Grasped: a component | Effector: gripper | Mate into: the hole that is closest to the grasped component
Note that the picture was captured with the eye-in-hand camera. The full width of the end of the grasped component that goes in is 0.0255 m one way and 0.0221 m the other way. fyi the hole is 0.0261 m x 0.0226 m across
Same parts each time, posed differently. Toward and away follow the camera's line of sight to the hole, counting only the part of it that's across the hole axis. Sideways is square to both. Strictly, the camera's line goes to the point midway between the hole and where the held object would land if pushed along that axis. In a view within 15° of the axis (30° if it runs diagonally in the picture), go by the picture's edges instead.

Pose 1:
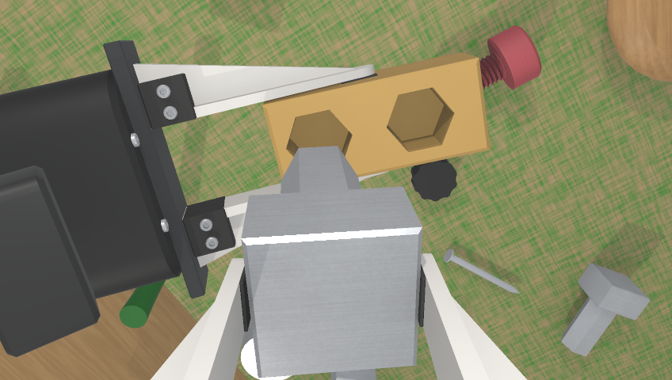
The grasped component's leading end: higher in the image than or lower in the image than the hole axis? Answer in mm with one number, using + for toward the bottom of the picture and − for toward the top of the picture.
5.5

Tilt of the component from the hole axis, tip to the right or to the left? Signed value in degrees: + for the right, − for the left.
-4

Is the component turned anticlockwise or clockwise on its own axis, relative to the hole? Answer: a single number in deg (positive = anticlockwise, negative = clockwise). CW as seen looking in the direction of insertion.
-10

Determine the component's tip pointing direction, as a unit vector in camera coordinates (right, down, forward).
[-0.08, -0.41, 0.91]

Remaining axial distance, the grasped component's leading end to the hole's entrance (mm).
Unclear when looking along the axis: roughly 16 to 37 mm. A look from the side would settle it.

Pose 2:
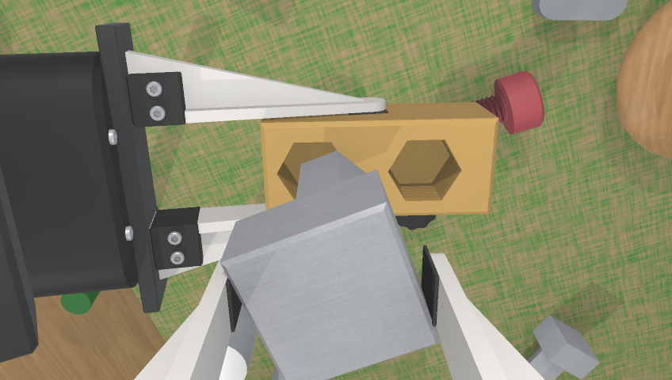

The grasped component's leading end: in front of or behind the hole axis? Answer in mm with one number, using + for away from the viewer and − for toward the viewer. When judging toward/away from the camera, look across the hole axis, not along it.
0.9

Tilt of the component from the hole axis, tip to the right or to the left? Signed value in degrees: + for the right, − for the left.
-1

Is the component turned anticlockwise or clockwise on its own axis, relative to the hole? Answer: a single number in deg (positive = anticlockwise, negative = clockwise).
20

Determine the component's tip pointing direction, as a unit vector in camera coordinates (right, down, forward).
[-0.02, -0.36, 0.93]

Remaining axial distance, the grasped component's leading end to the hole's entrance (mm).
10.5 mm

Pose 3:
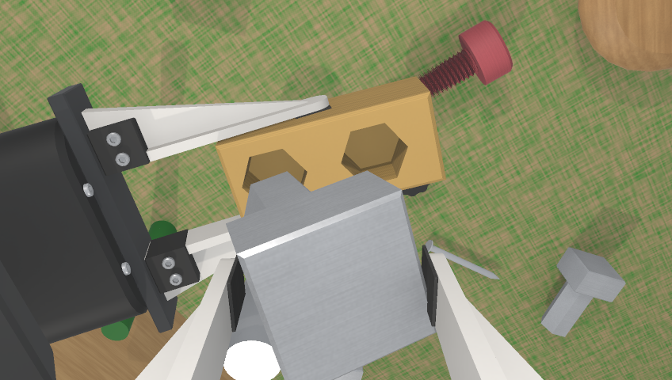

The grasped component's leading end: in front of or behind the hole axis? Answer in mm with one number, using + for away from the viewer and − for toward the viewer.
-1.7

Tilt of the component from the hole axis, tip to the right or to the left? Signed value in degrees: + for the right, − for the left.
-14

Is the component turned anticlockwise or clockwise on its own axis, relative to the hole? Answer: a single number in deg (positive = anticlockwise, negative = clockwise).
1

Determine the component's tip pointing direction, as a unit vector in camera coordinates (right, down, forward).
[-0.30, -0.23, 0.92]

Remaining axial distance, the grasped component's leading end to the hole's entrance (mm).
27.7 mm

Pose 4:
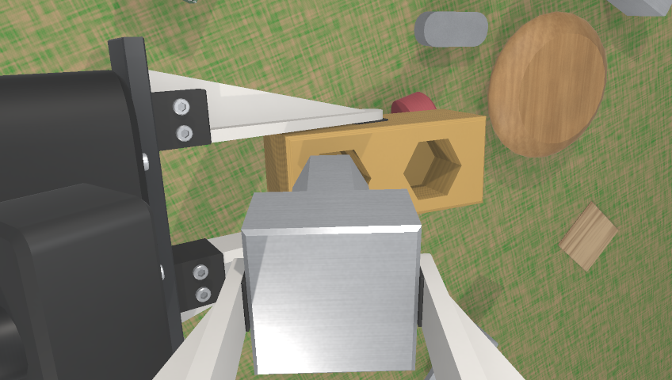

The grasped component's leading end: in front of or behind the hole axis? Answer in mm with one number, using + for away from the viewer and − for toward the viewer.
-6.1

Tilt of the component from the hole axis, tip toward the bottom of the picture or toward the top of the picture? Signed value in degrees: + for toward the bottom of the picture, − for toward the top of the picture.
-17

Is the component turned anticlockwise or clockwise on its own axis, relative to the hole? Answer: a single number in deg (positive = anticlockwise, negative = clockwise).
0

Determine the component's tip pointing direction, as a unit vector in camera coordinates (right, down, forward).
[-0.02, -0.36, 0.93]

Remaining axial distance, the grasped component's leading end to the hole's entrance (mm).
8.7 mm
